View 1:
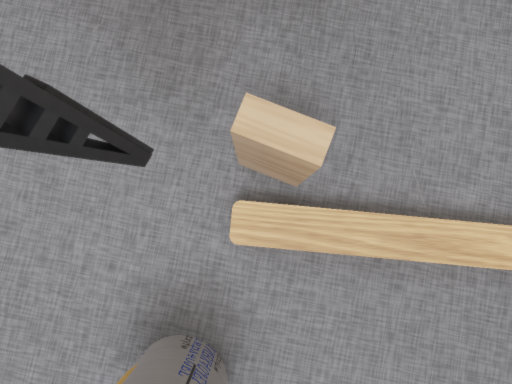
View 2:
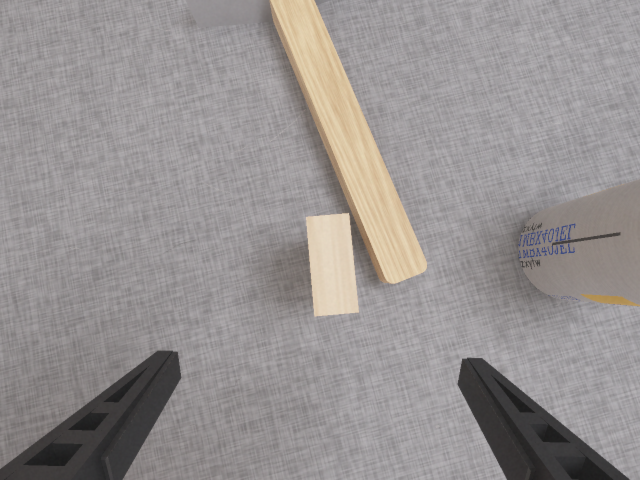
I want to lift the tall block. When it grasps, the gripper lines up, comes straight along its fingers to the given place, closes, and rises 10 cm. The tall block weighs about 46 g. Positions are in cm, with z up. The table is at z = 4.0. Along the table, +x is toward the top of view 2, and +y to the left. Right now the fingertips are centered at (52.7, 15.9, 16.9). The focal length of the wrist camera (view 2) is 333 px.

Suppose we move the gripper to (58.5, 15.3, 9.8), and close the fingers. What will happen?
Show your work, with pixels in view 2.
Open fingertips: (251, 219) and (410, 223)
Their height above the table: 5.8 cm
Way in: clear.
The fingers overlap it by 3.3 cm from their tips.
Width at the pads: 2.0 cm
Once gripped, the pads press on it head-on.
Weight: about 46 g
Center of mass: (329, 267)
The pads can hold that.
Answer: It's held firmly, and lifts cleanly.

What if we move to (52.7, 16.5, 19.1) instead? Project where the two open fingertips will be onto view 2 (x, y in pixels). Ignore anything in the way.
(120, 386) and (470, 394)

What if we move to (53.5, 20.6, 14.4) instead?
(88, 326) and (310, 332)

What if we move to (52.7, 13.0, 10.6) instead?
(291, 332) and (465, 336)

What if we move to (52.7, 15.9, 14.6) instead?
(205, 348) and (434, 354)
